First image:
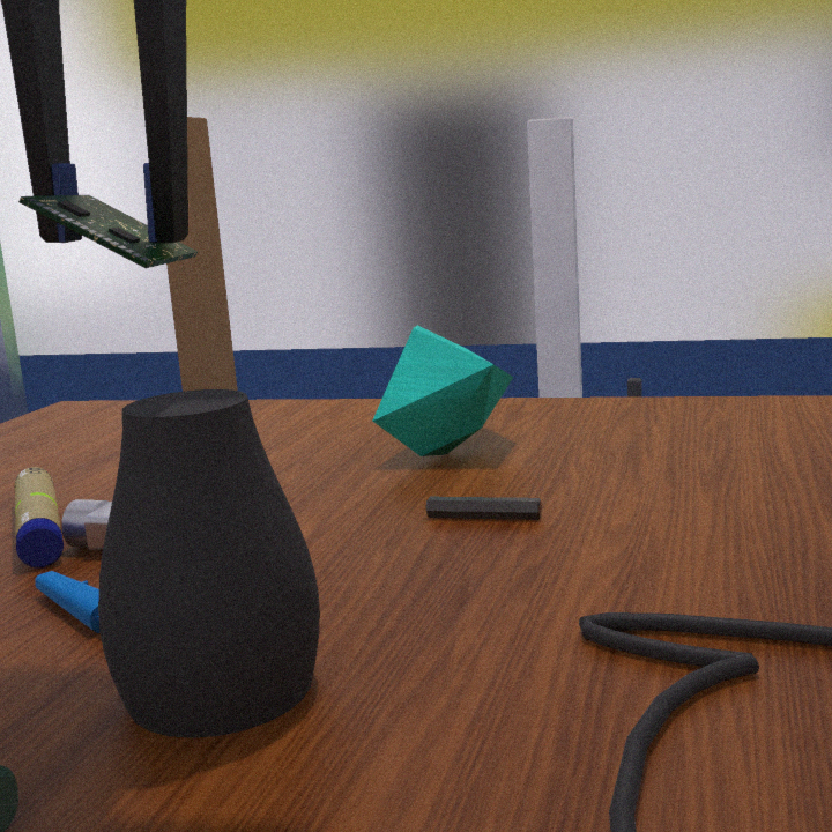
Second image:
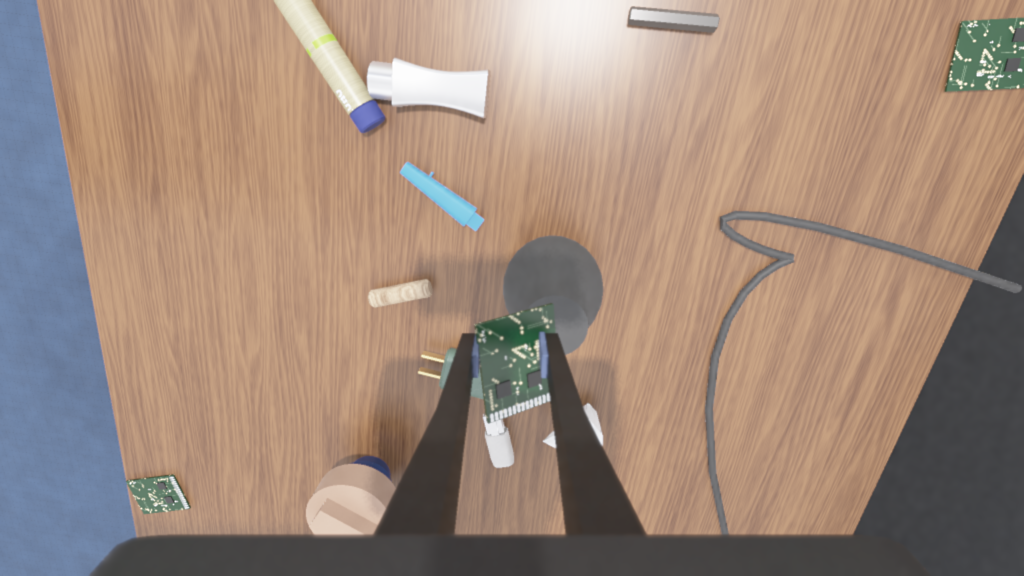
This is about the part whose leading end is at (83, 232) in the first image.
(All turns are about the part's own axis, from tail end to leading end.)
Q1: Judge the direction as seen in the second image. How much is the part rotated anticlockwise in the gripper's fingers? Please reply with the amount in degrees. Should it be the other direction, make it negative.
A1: 28

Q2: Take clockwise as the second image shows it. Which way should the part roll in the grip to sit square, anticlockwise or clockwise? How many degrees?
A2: Clockwise, 28°

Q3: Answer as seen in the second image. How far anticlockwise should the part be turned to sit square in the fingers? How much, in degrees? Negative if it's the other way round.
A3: -28

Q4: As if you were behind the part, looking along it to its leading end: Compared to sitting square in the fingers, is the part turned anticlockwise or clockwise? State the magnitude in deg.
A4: Anticlockwise, 28°
